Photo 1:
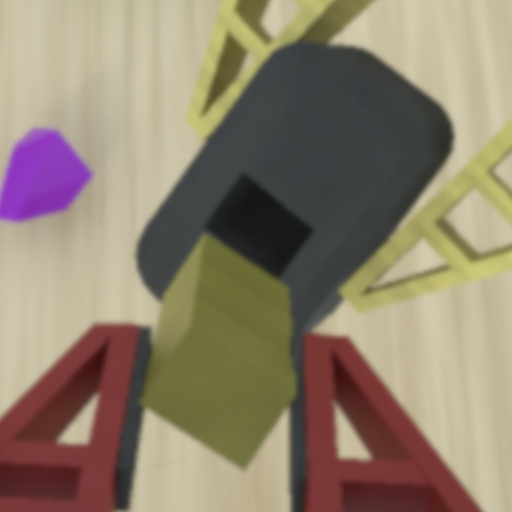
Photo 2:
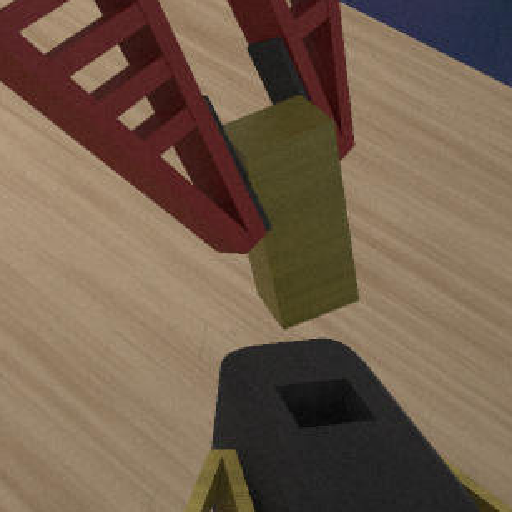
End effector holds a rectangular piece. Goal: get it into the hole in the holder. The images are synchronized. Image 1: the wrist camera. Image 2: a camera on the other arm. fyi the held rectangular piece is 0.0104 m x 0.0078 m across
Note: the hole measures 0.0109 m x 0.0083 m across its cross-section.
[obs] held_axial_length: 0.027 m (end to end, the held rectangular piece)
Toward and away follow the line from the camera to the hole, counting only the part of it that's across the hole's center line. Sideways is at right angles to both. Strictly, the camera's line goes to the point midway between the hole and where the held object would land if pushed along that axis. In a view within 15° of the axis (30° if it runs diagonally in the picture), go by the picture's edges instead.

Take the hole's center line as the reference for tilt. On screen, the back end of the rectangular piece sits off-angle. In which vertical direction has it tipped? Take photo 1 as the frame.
Down
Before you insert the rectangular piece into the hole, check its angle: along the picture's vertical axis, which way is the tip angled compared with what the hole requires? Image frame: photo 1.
Up
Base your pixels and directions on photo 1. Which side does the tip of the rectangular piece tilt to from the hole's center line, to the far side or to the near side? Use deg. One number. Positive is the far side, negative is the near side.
+11.2
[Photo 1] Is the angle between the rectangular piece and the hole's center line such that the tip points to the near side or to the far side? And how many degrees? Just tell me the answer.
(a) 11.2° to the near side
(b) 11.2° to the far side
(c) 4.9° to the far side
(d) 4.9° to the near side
b
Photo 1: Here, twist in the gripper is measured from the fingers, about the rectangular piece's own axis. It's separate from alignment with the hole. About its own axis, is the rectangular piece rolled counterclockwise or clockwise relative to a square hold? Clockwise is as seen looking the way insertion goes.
Clockwise
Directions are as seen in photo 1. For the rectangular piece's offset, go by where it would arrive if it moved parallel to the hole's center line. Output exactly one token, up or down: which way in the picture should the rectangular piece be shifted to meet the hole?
up
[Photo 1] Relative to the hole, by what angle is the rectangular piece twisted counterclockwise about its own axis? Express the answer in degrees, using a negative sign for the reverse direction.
+2.4
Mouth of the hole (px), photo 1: (257, 228)
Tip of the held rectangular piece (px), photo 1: (226, 290)
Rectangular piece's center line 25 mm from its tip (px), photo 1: (218, 389)
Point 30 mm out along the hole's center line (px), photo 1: (165, 269)
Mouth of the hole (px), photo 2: (323, 402)
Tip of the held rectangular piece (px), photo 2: (306, 297)
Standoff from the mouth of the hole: 16 mm
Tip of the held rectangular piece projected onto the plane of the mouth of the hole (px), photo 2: (290, 392)
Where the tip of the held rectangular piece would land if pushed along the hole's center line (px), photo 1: (270, 265)
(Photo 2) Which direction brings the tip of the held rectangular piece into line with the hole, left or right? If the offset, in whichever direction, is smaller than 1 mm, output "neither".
Right
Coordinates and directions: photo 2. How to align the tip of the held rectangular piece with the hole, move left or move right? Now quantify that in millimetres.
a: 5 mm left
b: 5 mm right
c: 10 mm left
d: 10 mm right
b
